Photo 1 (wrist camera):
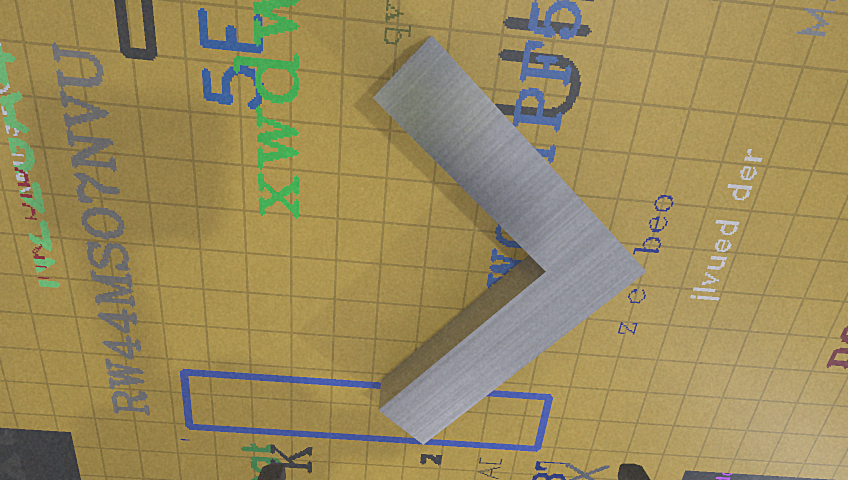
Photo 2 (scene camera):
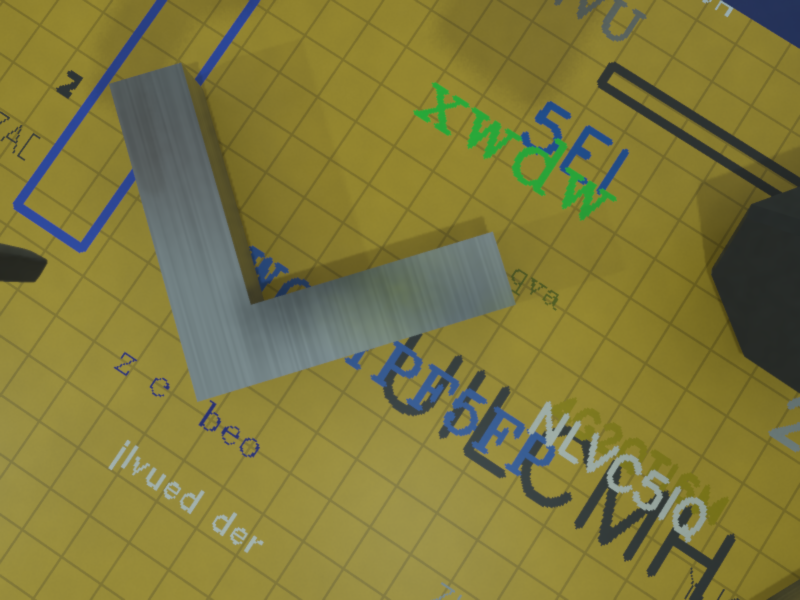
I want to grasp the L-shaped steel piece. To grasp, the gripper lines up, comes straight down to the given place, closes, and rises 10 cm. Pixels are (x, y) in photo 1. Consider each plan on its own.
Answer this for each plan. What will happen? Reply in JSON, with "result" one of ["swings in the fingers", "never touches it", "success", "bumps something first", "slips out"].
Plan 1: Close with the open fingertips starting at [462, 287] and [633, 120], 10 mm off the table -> {"result": "success"}
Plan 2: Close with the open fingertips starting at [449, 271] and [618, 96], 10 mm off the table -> {"result": "success"}
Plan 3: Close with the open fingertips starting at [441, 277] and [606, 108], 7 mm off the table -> {"result": "success"}
